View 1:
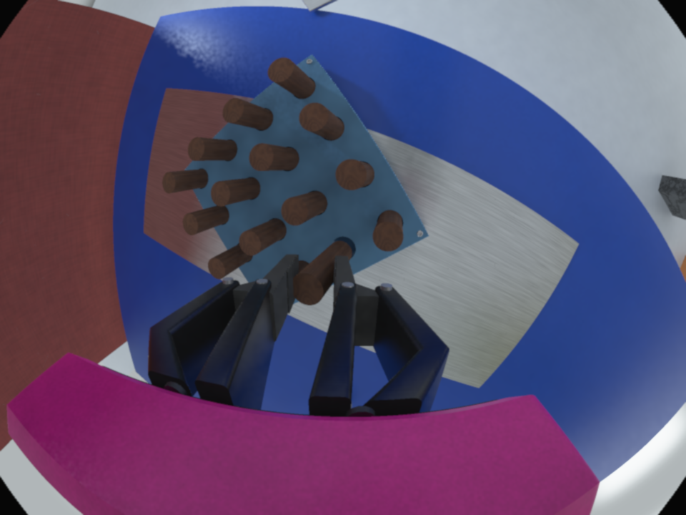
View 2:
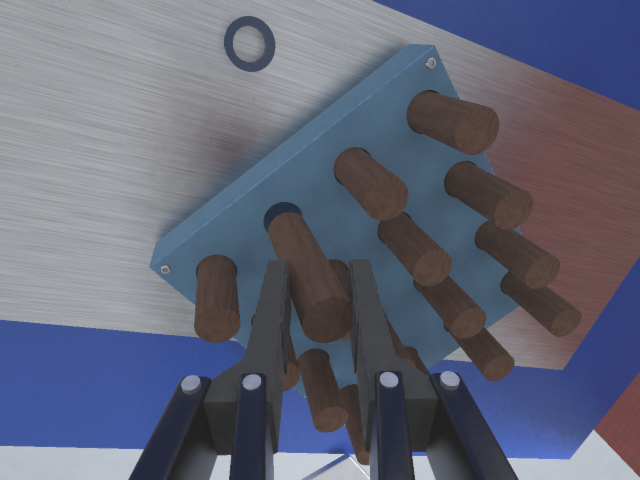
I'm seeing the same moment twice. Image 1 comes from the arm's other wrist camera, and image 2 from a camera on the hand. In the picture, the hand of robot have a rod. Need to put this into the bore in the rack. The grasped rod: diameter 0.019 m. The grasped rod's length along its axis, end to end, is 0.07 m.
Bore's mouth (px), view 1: [343, 248]
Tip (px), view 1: [340, 252]
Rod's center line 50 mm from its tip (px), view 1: [318, 276]
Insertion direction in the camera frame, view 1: [0.21, -0.32, 0.92]
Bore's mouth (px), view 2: [283, 221]
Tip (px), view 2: [287, 230]
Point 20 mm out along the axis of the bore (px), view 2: [290, 238]
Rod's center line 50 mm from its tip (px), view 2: [314, 287]
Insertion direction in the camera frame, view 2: [-0.23, -0.44, 0.87]
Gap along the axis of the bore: 0.0111 m
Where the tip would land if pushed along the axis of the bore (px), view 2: [284, 221]
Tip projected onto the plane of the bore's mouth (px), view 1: [343, 248]
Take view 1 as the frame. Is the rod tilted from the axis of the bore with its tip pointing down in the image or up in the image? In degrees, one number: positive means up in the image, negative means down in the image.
-1
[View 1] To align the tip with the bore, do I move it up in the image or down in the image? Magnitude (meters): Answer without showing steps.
Down, 0.0001 m
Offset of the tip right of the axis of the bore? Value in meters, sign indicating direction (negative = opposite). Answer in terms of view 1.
-0.0002
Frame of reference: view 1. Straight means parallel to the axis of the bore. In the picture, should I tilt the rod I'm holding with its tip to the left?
Yes
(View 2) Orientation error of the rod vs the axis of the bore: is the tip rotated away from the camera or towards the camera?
Towards
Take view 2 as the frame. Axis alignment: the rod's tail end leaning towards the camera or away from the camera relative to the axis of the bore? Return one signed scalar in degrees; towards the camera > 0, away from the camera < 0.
-2
